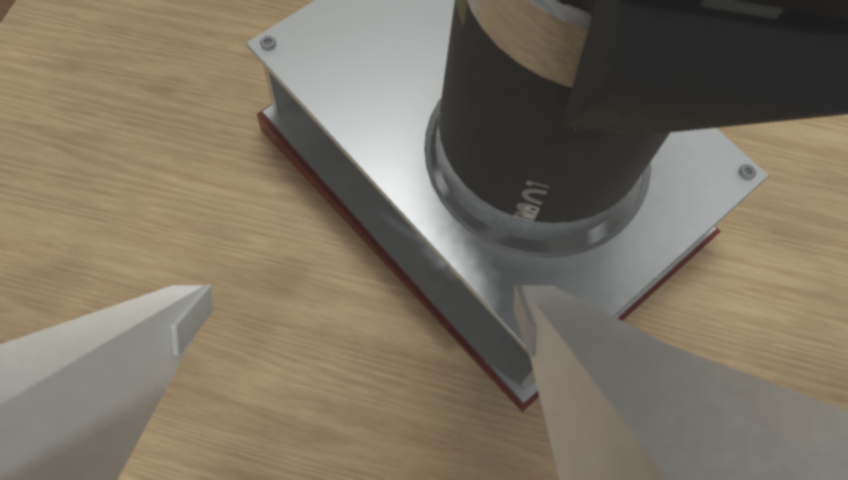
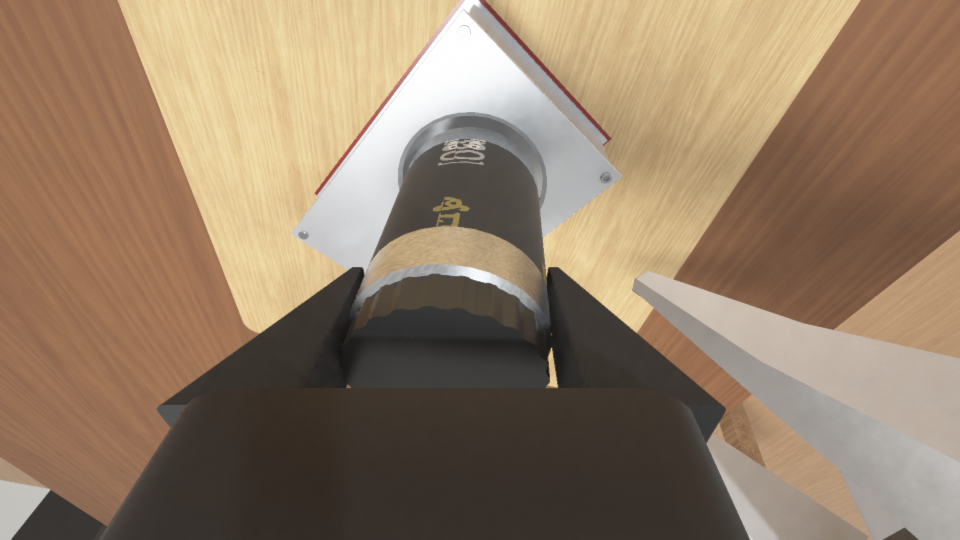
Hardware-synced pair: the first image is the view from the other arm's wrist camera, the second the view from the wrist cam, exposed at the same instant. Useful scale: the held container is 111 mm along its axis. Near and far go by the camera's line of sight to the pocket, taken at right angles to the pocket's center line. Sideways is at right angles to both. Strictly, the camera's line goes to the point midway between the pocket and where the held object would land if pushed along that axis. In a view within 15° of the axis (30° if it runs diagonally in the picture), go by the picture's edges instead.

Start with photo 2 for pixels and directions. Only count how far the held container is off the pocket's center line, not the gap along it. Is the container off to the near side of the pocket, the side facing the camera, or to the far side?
far

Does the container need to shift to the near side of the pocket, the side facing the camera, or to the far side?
near

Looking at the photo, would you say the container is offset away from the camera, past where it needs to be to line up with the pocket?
Yes
